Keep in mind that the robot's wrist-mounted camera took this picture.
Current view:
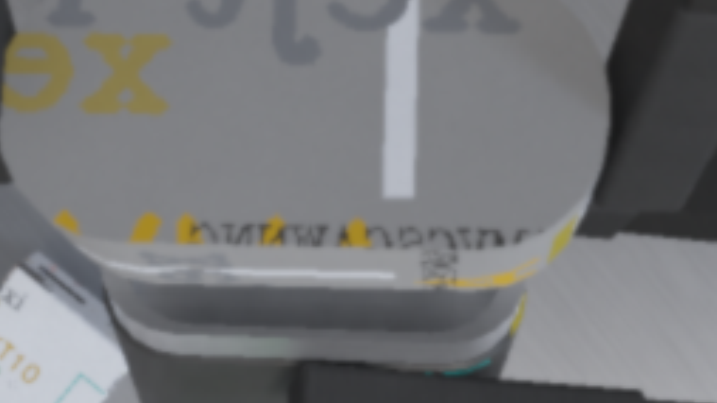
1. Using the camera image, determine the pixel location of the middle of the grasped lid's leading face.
[318, 162]

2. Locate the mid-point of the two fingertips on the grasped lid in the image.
[309, 139]

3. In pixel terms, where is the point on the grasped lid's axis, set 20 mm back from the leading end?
[304, 116]

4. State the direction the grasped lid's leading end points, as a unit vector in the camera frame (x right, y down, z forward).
[0.04, 0.22, 0.97]

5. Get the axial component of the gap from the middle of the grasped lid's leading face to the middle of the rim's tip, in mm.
32 mm

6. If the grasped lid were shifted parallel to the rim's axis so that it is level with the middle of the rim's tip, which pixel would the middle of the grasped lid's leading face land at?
[318, 256]

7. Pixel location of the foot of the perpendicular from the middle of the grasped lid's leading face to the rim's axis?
[314, 158]

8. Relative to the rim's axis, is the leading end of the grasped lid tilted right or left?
Right

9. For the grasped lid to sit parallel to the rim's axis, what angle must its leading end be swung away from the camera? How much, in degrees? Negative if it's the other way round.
-8

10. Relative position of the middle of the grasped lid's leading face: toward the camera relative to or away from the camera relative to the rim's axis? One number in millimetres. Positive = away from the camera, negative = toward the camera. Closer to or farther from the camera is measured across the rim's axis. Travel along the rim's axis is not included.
0

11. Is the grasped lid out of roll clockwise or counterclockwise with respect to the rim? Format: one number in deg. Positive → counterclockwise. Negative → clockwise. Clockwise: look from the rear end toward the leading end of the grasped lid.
0
